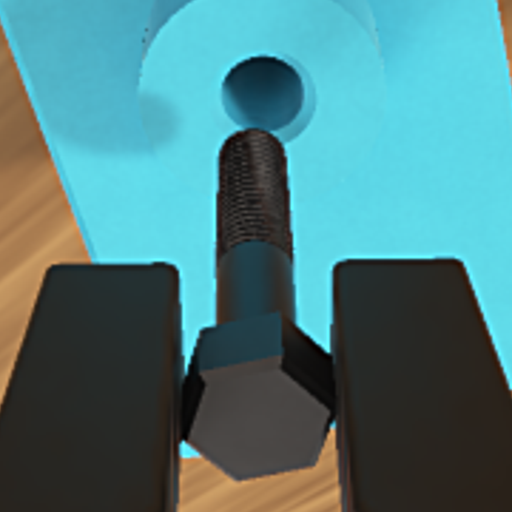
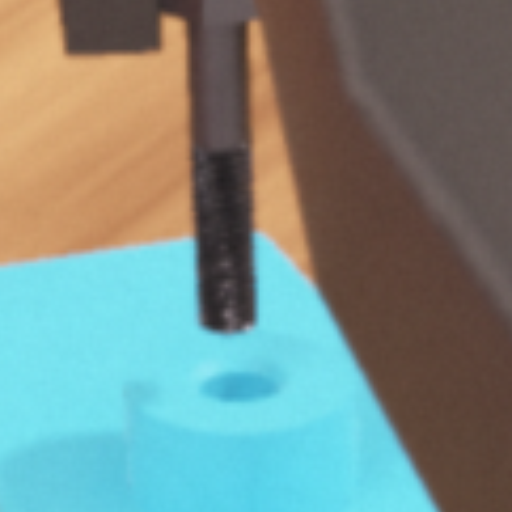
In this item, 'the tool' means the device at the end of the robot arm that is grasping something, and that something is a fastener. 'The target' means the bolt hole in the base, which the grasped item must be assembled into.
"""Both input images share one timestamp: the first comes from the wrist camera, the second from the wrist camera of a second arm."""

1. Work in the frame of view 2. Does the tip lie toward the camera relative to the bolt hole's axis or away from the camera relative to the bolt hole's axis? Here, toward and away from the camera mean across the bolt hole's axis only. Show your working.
View 2: tip at [227, 322], bolt hole at [238, 379]
View 1: tip at [252, 158], bolt hole at [262, 99]
Let g be the gap along the axis, d the offset away from view 2's camera, and s the offset to the right in view 2
s ≈ -0.8 mm
In view 2 it looks 5.1 mm out along the axis: 0.9 g + 0.44 d = 5.1
In view 1 it looks 4.8 mm out along the axis: 0.43 g - 0.9 d + 0.08 s = 4.8
Solving: g = 6.7 mm, d = -2.2 mm
Final answer: Toward
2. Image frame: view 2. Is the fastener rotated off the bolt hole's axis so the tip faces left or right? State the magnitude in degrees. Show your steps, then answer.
Tip at [227, 322]
30 mm back along its center line: [216, 15]
If it were straight, that would be at [215, 15]
The difference has a component of 1.6 px right
At about 11.18 px/mm, that's 1.6 / 11.18 = 0.1 mm
Its rear end leans asin(0.1 / 30) = 0° that way
Final answer: 0 deg
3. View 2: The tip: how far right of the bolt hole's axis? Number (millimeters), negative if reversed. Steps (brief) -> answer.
Tip at [227, 322], bolt hole at [238, 379]
Gap along the axis ≈ 6.8 mm
Pushed straight in, it lands at [229, 389]
Its miss has a component of 9.0 px left
Scale that way ≈ 10.78 px/mm
Offset = 9.0 / 10.78 = 0.8 mm
Final answer: -0.8
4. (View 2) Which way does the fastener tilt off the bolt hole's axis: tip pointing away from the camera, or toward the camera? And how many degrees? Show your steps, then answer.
If it were straight, the fastener would be seen about 65° from end-on
It's seen about 65° from end-on
Its rear end leans 65 - 65 = 0°
Final answer: 0 deg
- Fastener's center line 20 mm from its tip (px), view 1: [255, 287]
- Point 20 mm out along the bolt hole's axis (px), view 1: [266, 214]
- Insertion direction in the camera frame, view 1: [-0.03, -0.56, 0.83]
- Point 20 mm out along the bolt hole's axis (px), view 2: [230, 179]
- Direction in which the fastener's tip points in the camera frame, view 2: [0.06, 0.97, 0.23]
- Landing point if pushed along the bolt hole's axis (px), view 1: [251, 122]
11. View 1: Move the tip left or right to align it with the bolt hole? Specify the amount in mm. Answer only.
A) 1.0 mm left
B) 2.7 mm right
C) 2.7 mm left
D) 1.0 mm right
D
